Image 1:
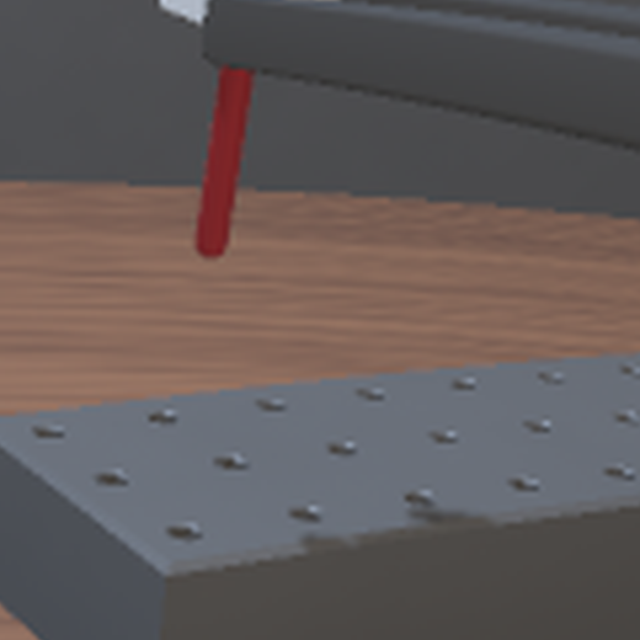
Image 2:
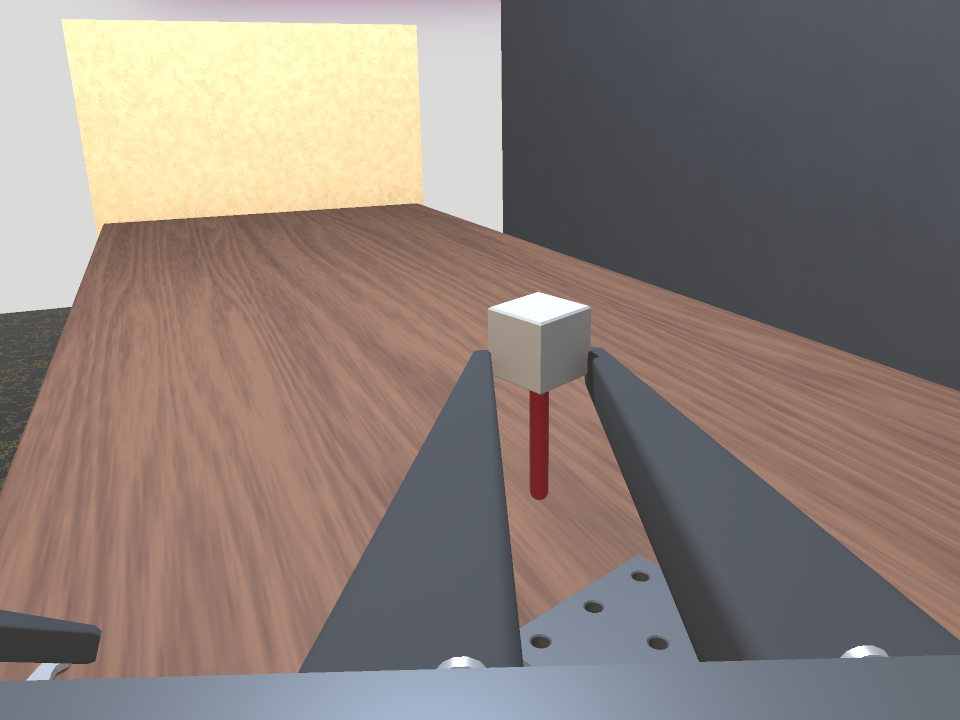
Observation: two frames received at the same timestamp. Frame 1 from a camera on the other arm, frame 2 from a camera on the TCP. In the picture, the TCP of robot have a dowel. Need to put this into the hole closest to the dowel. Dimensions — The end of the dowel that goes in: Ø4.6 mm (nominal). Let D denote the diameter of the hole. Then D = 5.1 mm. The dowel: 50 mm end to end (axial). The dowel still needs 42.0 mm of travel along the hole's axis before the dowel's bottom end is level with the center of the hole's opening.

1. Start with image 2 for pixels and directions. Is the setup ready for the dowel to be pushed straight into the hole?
Not yet. Swing the dowel's rear end 4° away from the camera, pivoting on its leading end. Move the dowel 1 mm right. Then guide it straight in.
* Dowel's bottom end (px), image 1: [208, 258]
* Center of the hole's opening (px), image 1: [185, 532]
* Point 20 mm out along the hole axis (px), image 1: [196, 404]
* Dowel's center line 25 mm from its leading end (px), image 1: [235, 84]
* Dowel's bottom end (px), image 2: [539, 498]
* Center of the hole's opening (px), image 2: [540, 641]
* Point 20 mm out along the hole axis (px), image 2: [541, 575]
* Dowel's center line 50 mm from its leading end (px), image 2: [539, 306]
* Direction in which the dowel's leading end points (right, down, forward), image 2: [0.03, 0.93, 0.38]
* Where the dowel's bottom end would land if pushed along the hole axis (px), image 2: [538, 641]
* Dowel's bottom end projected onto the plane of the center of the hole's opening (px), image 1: [185, 533]
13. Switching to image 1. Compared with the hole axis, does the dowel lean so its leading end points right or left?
Left
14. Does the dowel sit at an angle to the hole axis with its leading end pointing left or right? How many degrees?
Left, 4°
